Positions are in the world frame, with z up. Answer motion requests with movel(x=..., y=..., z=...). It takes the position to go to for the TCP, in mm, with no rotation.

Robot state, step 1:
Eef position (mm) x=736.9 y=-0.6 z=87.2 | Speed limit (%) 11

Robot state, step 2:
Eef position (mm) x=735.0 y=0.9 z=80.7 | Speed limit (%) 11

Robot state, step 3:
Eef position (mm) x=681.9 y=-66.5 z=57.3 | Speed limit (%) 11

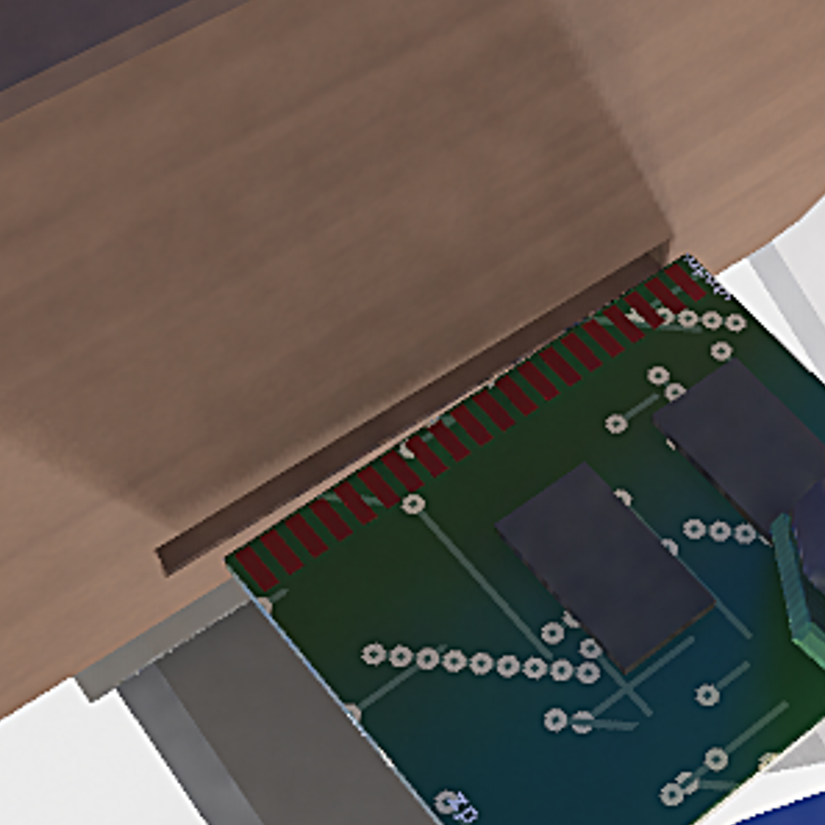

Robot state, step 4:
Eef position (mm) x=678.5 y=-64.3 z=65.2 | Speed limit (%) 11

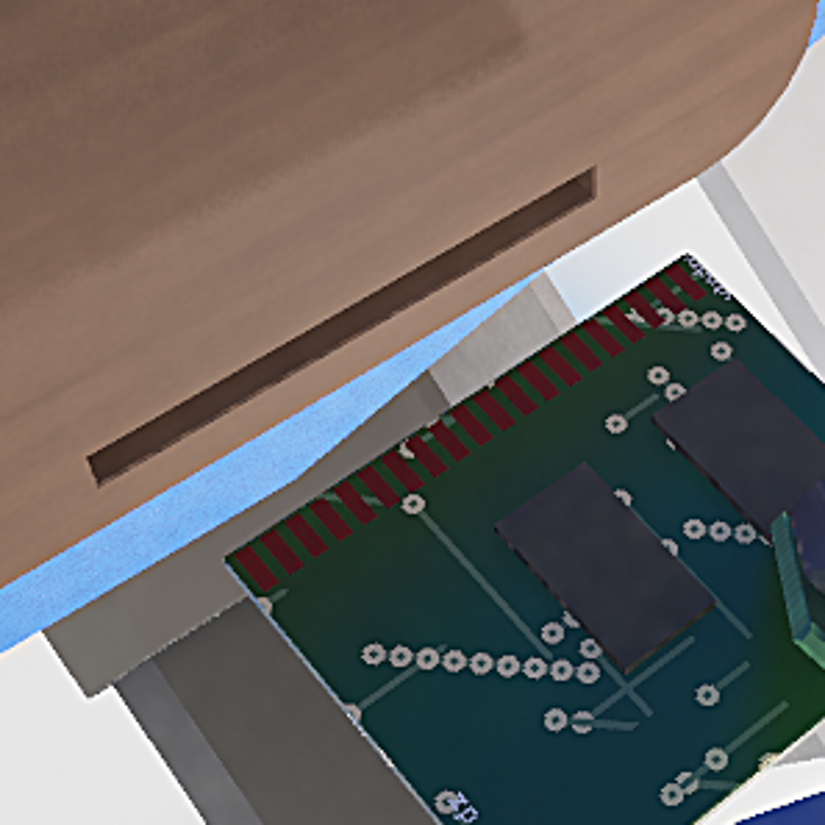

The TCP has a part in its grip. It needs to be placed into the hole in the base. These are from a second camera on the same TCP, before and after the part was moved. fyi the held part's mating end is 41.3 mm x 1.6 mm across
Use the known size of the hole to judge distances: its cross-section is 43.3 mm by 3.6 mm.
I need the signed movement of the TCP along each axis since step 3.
x=-3.4 y=2.2 z=7.9
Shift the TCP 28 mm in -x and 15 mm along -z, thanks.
movel(x=650.5, y=-64.3, z=50.2)
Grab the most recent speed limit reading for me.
11%
